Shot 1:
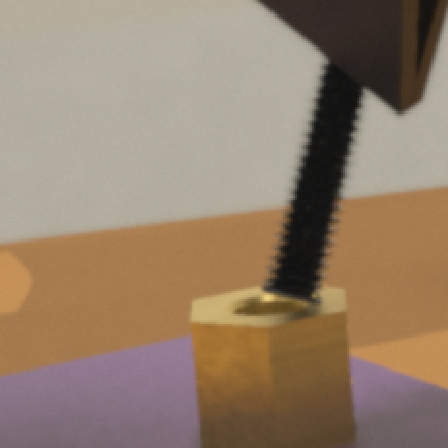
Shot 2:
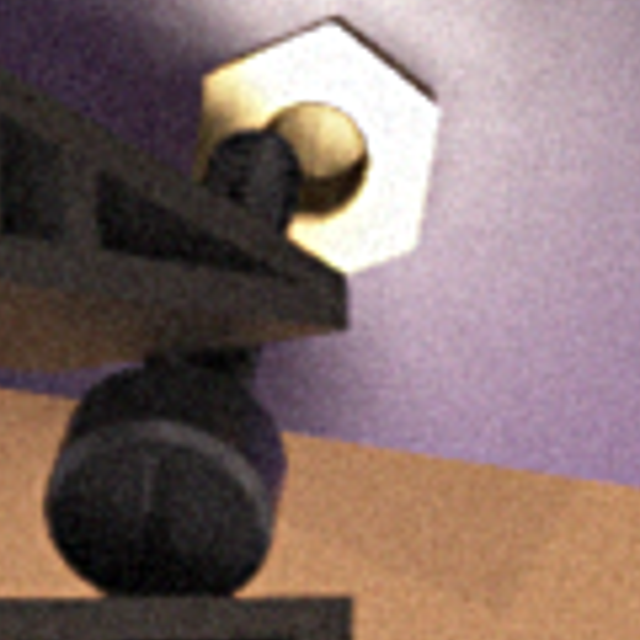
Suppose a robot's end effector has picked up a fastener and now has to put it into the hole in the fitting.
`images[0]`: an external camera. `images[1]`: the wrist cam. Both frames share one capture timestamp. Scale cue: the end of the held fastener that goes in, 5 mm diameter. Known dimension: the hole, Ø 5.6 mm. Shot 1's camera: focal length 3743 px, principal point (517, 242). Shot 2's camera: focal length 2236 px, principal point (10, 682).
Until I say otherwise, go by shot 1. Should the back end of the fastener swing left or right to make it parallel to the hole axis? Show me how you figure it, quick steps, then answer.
Tip at (290, 297)
10 mm back along its center line: (322, 169)
If it were straight, that would be at (280, 168)
The difference has a component of 42.1 px right
At about 13.29 px/mm, that's 42.1 / 13.29 = 3.2 mm
Its back end leans asin(3.2 / 10) = 19° that way, so its tip points left
=> left

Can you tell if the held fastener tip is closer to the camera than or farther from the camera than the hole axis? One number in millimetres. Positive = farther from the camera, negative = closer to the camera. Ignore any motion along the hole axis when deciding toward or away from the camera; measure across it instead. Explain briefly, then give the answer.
Tip at (290, 297), hole at (268, 305)
Gap along the axis ≈ 0.9 mm
Pushed straight in, it lands at (291, 309)
Its miss has a component of 6.2 px closer to the camera
Scale that way ≈ 3.11 px/mm
Offset = 6.2 / 3.11 = 2.0 mm
=> -2.0

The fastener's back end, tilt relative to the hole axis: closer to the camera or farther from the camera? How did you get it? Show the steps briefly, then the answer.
If it were straight, the fastener would be seen about 76° from end-on
It's seen about 86° from end-on
Its back end leans 86 - 76 = 10° farther from the camera, so its tip points closer to the camera
=> farther
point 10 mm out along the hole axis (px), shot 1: (257, 177)
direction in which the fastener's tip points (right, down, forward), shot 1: [-0.24, 0.97, 0.04]
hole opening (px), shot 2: (309, 162)
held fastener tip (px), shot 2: (255, 169)
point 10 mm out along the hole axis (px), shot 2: (300, 187)
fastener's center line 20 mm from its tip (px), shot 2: (196, 378)
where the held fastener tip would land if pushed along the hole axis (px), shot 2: (257, 166)
